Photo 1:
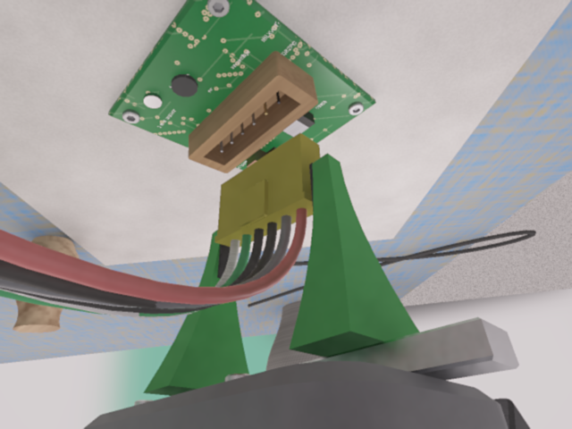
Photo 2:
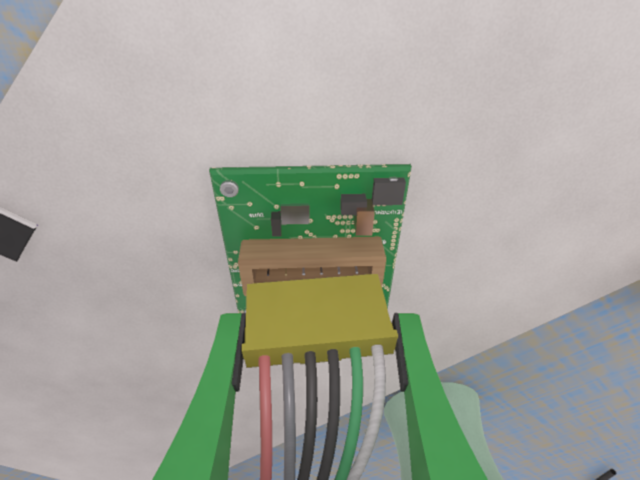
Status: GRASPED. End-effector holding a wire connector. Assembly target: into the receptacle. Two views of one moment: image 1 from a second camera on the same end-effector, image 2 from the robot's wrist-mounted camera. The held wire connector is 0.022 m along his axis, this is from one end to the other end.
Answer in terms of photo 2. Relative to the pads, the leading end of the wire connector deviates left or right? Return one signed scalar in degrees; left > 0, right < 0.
6
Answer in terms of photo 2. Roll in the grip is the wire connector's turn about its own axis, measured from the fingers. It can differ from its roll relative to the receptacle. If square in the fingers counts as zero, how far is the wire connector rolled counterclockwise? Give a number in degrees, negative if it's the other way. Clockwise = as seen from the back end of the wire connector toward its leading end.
0
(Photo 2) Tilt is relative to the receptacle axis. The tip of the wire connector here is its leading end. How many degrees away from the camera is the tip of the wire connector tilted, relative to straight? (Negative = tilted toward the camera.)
-4°
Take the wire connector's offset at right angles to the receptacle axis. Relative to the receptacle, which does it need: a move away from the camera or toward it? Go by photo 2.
away
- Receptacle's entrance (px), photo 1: x=248, y=132
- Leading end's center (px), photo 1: x=266, y=165
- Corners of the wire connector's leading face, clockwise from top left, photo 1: x=220, y=183, x=300, y=131, x=319, y=144, x=239, y=192
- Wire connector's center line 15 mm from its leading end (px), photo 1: x=265, y=205
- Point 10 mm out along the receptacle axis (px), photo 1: x=250, y=157
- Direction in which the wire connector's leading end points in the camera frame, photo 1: [-0.02, -0.89, 0.45]
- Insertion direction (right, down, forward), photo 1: [-0.11, -0.89, 0.45]
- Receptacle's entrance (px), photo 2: x=312, y=277
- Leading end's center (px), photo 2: x=313, y=287
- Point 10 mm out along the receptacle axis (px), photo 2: x=313, y=299
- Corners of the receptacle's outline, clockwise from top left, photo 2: x=251, y=268, x=372, y=265, x=370, y=284, x=254, y=288
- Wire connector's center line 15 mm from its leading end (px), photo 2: x=318, y=329
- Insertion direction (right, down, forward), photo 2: [-0.04, -0.65, 0.76]
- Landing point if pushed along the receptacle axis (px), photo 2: x=312, y=262
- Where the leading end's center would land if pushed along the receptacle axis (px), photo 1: x=263, y=140
